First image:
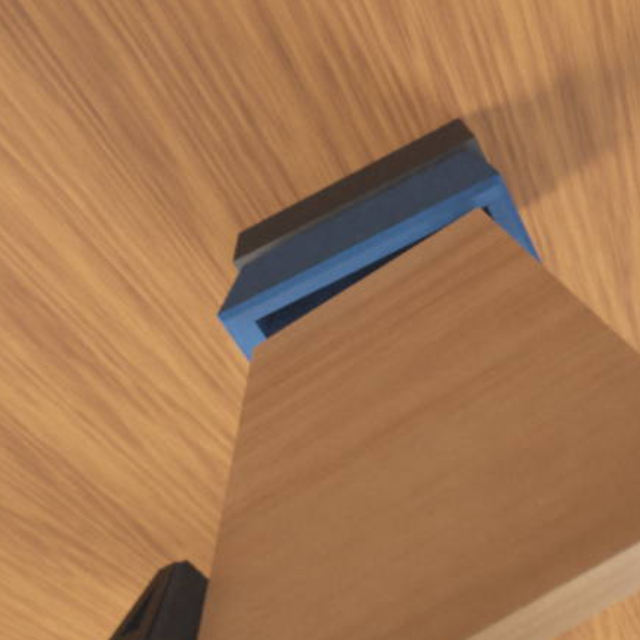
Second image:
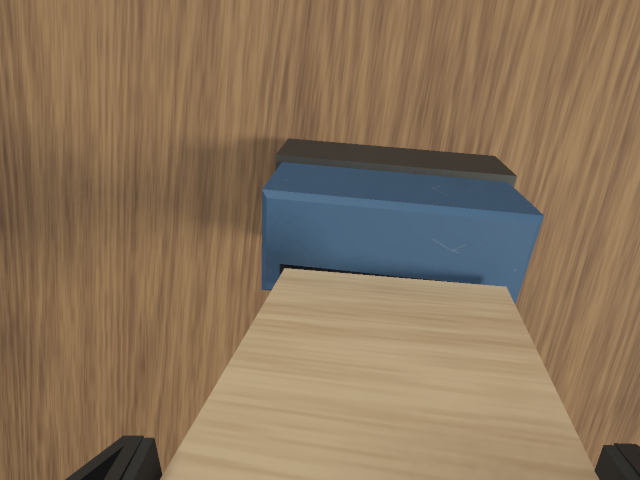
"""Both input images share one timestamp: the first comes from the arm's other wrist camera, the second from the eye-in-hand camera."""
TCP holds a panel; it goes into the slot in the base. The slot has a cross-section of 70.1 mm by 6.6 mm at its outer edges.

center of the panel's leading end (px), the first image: (370, 287)
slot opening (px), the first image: (372, 275)
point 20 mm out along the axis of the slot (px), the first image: (375, 312)
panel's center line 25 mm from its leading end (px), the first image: (383, 337)
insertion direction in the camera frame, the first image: [-0.02, -0.30, 0.95]
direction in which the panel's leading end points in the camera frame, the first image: [-0.11, -0.29, 0.95]
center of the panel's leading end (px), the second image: (389, 285)
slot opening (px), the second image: (383, 283)
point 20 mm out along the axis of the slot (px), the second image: (386, 319)
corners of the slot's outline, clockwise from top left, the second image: (279, 263), (494, 286), (489, 303), (279, 280)
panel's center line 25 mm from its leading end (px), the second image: (387, 330)
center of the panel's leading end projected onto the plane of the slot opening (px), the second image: (389, 280)
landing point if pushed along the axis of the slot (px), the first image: (369, 281)
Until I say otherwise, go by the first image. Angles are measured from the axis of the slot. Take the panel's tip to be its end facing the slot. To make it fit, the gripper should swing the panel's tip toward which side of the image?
Right
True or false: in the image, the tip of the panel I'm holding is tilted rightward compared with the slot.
False
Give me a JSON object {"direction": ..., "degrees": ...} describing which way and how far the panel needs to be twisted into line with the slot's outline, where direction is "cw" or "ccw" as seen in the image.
{"direction": "cw", "degrees": 4}
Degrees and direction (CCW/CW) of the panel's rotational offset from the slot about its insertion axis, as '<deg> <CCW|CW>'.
4 CCW
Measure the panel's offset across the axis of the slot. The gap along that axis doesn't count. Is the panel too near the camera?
No
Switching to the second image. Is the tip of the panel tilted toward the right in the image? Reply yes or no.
yes
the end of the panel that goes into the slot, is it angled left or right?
right
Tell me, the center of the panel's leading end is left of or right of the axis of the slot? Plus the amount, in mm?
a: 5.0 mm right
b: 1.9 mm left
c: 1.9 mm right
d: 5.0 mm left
c
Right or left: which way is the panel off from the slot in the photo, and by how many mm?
Right, 1.9 mm
